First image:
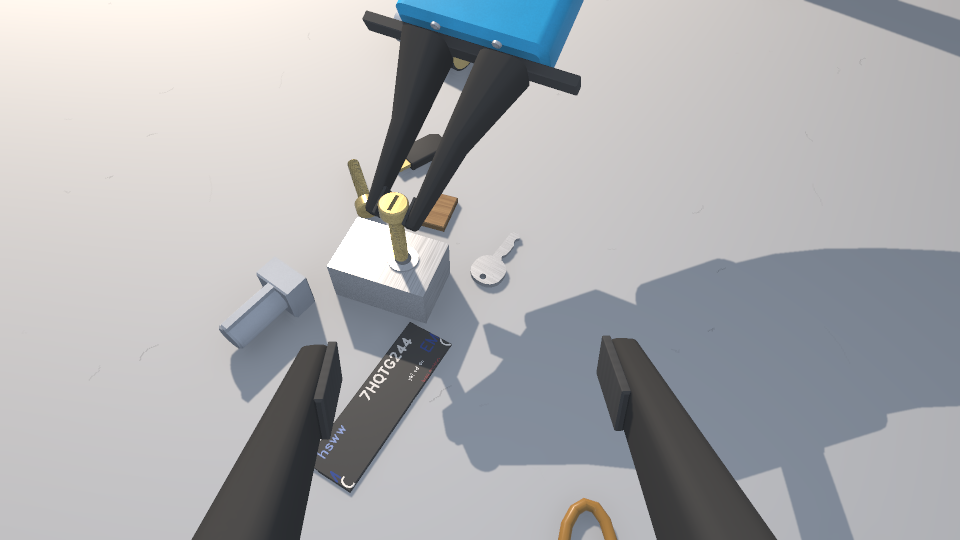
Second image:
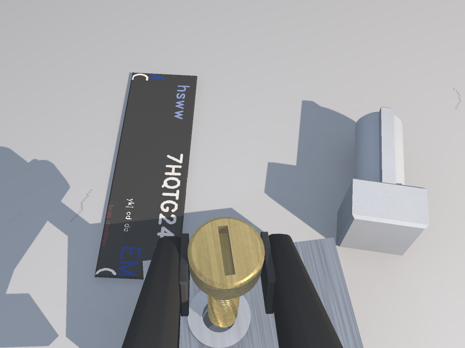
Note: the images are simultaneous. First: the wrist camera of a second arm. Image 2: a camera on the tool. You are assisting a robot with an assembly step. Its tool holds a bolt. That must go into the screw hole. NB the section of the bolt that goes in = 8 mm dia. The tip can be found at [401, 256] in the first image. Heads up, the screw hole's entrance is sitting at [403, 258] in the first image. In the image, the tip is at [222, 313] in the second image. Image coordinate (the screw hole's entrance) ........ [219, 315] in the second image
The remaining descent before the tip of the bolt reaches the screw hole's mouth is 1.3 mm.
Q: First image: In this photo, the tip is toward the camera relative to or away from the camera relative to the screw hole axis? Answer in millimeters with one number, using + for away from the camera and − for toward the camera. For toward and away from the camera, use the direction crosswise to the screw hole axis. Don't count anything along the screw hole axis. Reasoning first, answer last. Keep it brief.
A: The first image: tip at [401, 256], screw hole at [403, 258]
The second image: tip at [222, 313], screw hole at [219, 315]
Let g be the gap along the axis, d the offset away from the first image's camera, and s the offset to the right in the first image
s ≈ -0.8 mm
In the first image it looks 1.2 mm out along the axis: 0.59 g + 0.8 d = 1.2
In the second image it looks 0.5 mm out along the axis: 0.27 g - 0.72 d - 0.64 s = 0.5
Solving: g = 1.3 mm, d = 0.5 mm
Final answer: 0.5
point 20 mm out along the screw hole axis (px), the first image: [399, 235]
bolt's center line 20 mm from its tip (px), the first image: [397, 233]
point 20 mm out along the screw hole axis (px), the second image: [220, 291]
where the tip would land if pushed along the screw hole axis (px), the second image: [222, 315]
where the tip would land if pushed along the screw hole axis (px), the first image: [401, 257]
